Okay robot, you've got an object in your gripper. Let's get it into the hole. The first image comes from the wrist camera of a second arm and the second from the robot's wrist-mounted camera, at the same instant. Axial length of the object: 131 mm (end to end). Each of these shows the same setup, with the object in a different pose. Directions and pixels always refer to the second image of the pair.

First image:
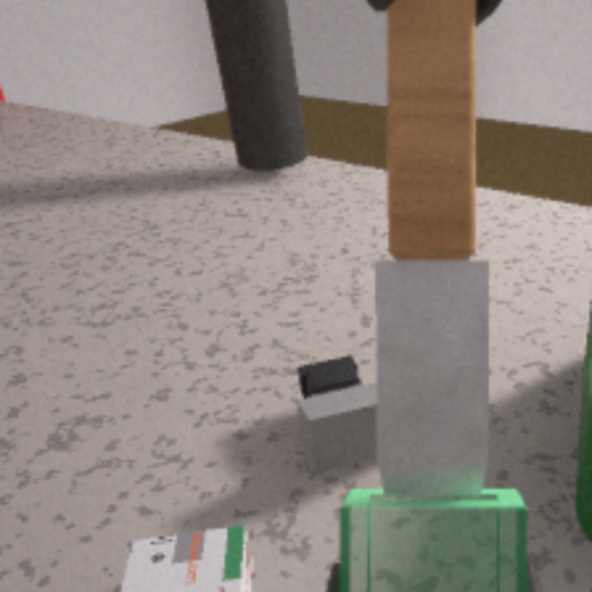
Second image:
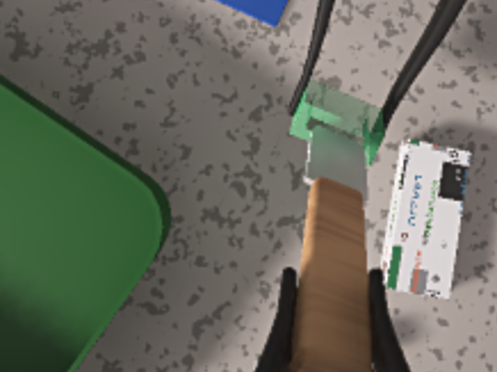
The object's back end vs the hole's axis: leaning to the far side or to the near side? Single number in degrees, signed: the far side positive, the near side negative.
0
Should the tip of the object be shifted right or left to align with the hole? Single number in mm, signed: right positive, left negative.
-0.3
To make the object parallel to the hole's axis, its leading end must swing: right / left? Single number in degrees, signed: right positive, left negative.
0
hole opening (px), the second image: (337, 134)

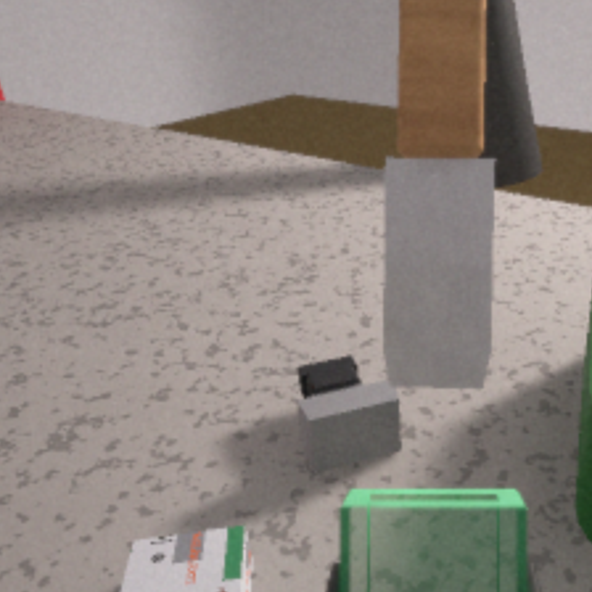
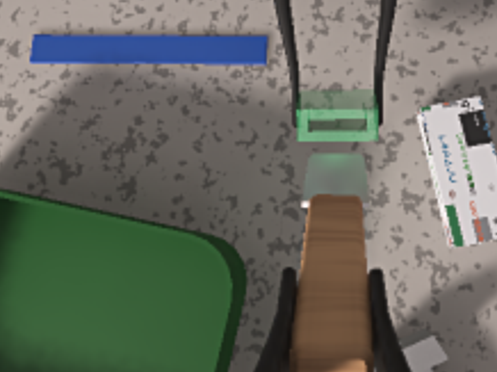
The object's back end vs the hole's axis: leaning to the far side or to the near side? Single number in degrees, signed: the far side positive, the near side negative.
-1
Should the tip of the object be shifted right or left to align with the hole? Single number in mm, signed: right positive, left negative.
0.7
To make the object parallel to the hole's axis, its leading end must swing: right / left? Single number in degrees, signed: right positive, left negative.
-1
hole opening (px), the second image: (337, 125)

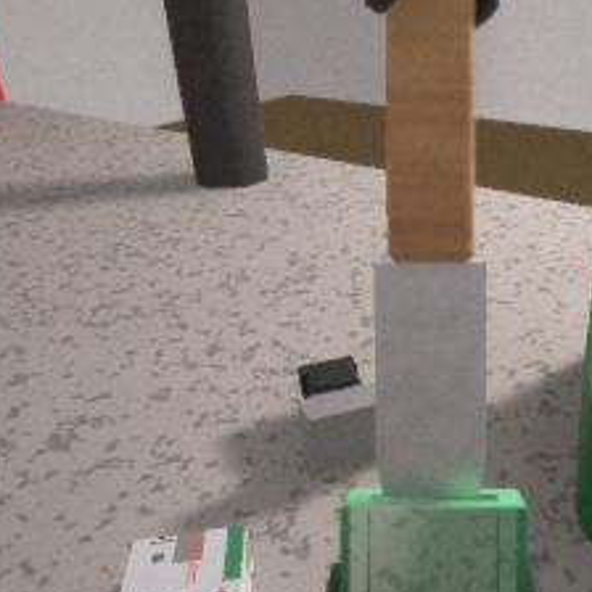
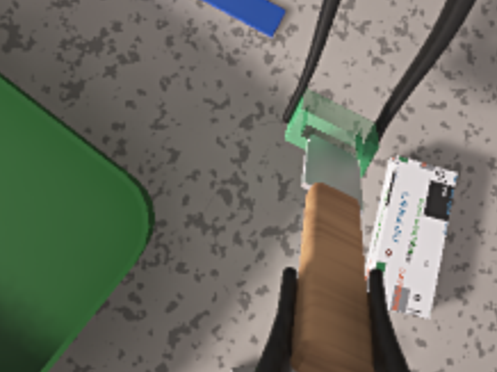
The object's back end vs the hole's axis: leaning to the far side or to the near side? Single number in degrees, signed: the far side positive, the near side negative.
0
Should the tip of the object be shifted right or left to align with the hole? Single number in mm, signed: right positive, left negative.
-0.3
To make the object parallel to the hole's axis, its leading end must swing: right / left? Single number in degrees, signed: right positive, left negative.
0
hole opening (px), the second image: (332, 143)

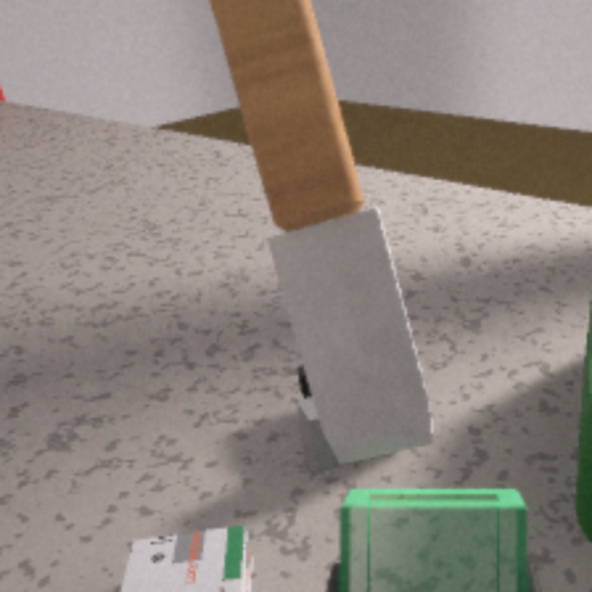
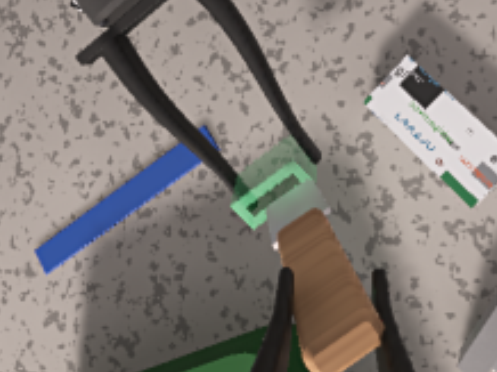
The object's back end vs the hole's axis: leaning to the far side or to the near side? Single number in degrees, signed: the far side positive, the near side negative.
-15
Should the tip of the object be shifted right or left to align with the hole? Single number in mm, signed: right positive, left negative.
-6.8
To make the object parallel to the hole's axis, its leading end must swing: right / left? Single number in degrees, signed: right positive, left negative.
6
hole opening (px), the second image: (273, 195)

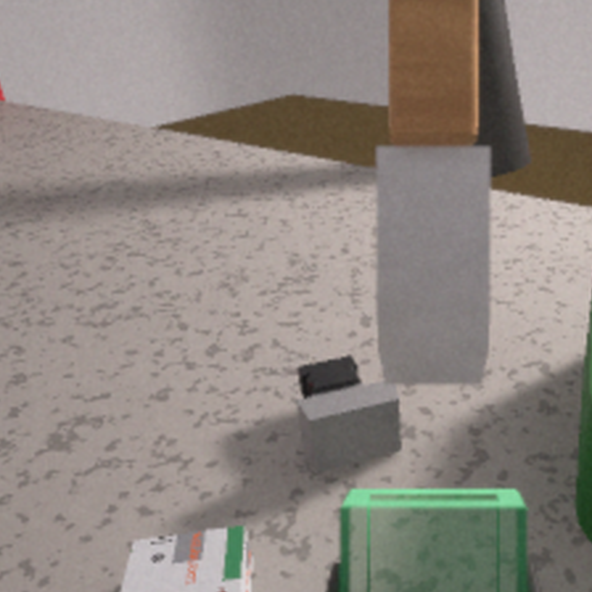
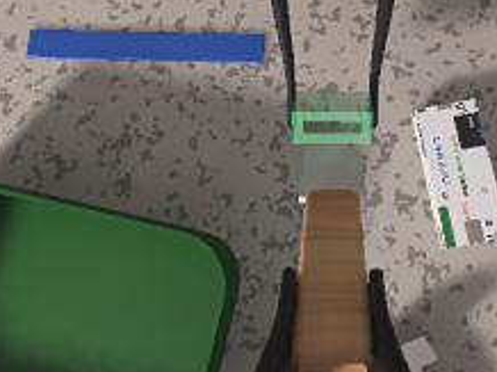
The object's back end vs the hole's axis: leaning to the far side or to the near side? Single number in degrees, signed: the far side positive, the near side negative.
0
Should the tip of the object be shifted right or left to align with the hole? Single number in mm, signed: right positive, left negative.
0.0
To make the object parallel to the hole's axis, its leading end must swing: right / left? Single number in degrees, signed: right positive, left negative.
0
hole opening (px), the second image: (332, 127)
